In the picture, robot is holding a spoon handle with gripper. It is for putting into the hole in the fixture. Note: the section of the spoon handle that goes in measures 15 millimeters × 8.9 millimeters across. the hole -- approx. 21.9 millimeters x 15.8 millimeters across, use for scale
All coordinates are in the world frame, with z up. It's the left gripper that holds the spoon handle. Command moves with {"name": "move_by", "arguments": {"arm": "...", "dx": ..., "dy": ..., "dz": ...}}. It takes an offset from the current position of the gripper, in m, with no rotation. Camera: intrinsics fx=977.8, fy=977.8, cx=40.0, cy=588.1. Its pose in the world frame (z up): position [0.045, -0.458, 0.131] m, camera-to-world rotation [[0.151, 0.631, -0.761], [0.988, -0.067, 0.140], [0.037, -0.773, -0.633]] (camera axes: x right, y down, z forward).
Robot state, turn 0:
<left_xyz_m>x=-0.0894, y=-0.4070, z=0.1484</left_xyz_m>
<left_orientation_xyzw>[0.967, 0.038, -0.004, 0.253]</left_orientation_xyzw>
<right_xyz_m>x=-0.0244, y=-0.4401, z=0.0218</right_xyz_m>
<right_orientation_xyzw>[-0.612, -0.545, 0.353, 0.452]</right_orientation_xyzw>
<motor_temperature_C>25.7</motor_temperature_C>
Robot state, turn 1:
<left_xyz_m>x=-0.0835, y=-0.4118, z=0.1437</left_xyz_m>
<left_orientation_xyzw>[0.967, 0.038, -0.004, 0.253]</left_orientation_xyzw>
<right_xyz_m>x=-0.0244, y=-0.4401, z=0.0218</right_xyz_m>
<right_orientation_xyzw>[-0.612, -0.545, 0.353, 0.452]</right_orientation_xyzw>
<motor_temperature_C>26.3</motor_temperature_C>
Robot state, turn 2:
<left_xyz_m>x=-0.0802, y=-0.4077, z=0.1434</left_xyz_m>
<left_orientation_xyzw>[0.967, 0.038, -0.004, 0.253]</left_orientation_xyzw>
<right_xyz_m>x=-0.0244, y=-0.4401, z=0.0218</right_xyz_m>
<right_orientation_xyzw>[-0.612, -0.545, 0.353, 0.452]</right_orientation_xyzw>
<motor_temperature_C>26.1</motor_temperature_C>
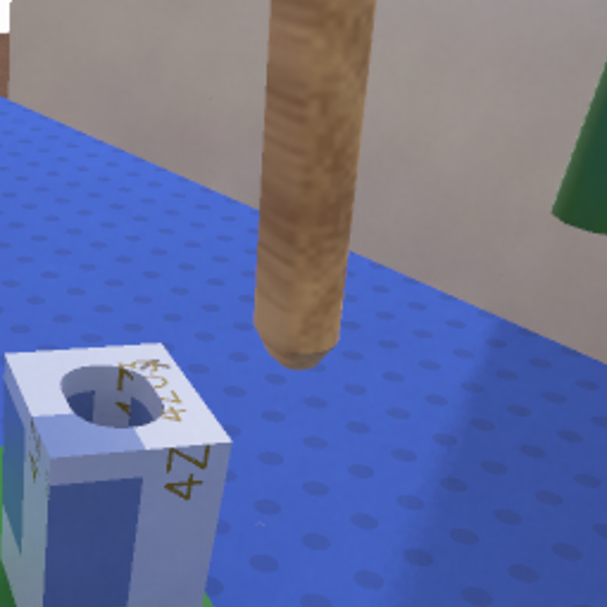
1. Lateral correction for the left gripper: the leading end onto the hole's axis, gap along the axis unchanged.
{"name": "move_by", "arguments": {"arm": "left", "dx": -0.0204, "dy": -0.0212, "dz": 0.0000}}
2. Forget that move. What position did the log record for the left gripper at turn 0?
x=-0.0894, y=-0.4070, z=0.1484
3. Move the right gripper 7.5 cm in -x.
{"name": "move_by", "arguments": {"arm": "right", "dx": -0.0750, "dy": 0.0000, "dz": 0.0000}}
